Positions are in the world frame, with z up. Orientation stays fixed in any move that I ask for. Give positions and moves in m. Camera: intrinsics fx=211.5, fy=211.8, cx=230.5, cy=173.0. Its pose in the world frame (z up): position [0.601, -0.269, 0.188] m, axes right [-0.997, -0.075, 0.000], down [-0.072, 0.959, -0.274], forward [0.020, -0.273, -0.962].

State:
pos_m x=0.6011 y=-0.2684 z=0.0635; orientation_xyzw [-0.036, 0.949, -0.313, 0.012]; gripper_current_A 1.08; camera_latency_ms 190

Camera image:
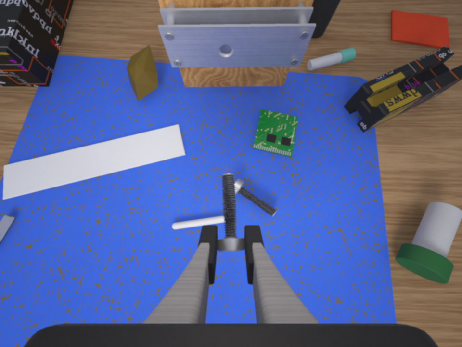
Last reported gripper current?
1.08 A

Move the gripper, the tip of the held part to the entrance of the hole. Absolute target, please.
x=0.6097 y=-0.3572 z=0.0656
